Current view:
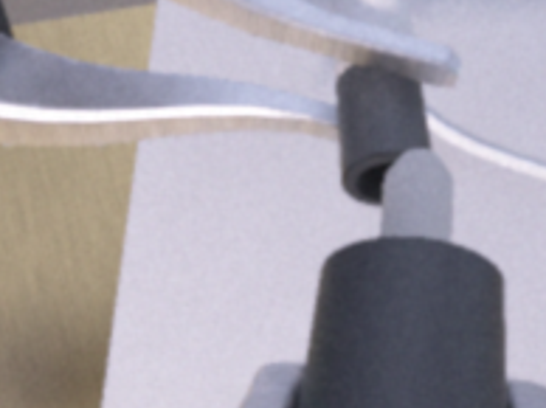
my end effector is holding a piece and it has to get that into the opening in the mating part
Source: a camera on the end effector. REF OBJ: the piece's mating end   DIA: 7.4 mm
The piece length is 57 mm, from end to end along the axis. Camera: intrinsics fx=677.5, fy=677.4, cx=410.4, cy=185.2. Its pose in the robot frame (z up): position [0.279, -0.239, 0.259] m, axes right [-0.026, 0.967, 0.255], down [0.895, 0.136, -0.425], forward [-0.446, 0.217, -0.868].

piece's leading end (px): (421, 162)
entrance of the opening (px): (388, 182)
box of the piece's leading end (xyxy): [399, 149, 442, 174]
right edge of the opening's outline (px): (422, 178)
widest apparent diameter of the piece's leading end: 43 px
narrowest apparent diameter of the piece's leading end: 26 px
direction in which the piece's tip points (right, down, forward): [0.07, -0.82, 0.57]
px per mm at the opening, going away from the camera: 4.6
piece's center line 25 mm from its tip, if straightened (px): (453, 388)
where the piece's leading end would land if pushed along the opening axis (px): (417, 133)
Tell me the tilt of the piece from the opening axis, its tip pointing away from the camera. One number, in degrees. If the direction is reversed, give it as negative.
2
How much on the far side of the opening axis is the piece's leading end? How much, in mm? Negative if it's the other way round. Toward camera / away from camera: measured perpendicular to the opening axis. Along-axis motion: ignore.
-9.0
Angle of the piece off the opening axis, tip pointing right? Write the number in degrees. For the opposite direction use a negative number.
10
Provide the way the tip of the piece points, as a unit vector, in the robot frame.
[-0.99, 0.08, -0.13]
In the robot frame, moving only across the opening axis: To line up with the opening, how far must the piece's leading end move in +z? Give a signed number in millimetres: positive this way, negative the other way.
-9.6
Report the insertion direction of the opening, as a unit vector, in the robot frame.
[-0.98, -0.09, -0.16]
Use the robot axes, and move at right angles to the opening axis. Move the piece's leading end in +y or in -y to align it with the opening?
-y
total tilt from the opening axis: 10 degrees
